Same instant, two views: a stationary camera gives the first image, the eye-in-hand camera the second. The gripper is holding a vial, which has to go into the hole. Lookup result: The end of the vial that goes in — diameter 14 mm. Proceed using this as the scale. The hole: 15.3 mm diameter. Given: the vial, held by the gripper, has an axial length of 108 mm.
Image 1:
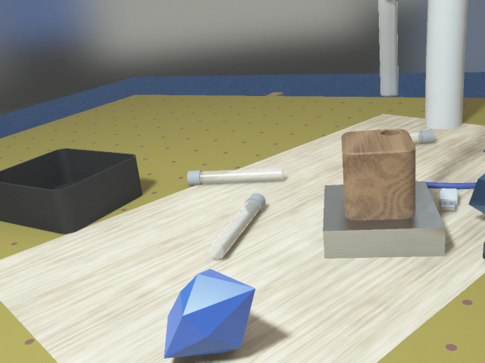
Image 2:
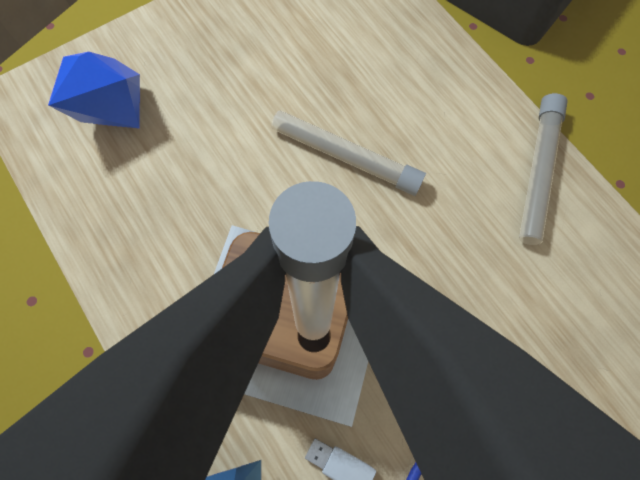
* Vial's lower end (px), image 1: (389, 94)
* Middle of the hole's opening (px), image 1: (390, 132)
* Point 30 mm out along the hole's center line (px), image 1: (389, 97)
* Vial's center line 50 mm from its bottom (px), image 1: (388, 32)
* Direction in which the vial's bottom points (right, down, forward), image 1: [0.11, 0.93, 0.34]
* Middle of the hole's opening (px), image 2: (314, 335)
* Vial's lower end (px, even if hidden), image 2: (313, 322)
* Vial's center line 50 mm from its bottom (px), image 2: (313, 292)
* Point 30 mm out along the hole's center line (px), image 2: (314, 323)
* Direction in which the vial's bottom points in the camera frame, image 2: [-0.01, 0.33, 0.94]
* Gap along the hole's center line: 32.3 mm
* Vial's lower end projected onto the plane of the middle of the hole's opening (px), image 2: (313, 334)
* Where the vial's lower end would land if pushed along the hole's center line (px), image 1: (390, 132)
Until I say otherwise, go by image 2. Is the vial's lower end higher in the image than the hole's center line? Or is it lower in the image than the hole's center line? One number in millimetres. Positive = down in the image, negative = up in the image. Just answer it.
-0.2
